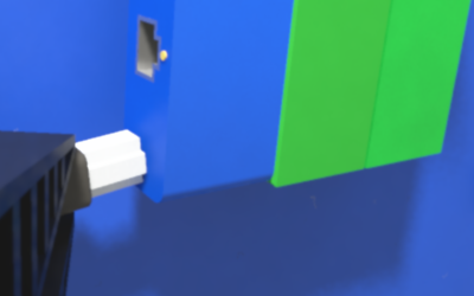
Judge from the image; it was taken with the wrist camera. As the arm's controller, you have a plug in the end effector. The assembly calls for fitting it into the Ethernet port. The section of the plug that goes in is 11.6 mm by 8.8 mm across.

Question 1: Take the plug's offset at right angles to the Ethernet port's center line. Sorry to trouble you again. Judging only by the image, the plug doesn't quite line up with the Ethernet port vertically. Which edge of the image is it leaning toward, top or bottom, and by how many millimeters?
Bottom, 25.5 mm
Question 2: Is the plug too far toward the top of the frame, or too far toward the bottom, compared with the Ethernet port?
Too far toward the bottom
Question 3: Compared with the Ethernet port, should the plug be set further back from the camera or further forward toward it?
Further forward
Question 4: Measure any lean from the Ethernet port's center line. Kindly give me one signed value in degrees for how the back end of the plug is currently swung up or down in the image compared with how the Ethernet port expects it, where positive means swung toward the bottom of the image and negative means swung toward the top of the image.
+7°
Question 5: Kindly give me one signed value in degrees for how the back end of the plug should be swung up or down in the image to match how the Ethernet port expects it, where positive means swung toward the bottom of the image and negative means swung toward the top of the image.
-7°
